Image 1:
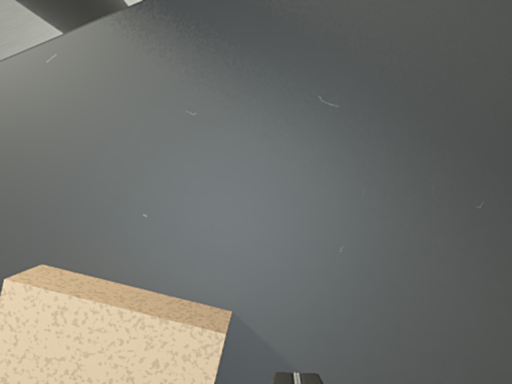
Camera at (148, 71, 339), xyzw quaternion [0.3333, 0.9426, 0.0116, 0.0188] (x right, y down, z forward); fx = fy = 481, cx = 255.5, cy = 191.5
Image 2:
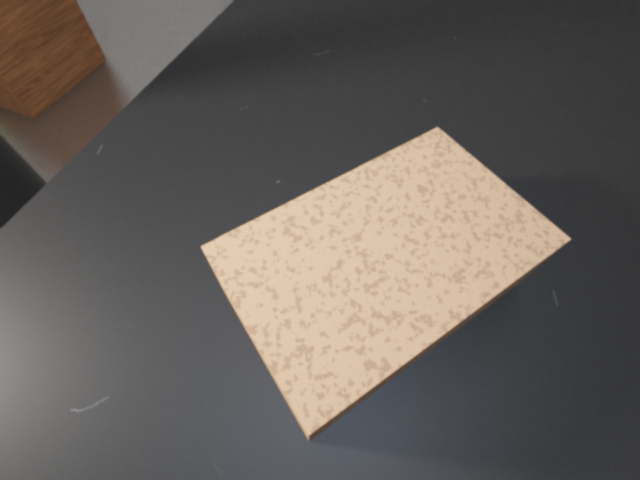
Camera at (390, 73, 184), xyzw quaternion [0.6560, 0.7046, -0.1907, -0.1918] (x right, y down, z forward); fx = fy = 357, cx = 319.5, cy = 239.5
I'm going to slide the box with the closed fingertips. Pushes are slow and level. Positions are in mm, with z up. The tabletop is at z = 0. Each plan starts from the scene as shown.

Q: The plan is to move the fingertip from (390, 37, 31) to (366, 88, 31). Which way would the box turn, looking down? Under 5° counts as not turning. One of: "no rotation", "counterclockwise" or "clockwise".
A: counterclockwise

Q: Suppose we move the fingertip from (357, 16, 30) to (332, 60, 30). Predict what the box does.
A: It slides along with almost no turn.

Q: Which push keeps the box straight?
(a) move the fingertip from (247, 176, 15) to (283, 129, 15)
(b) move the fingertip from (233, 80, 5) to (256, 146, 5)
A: (a)
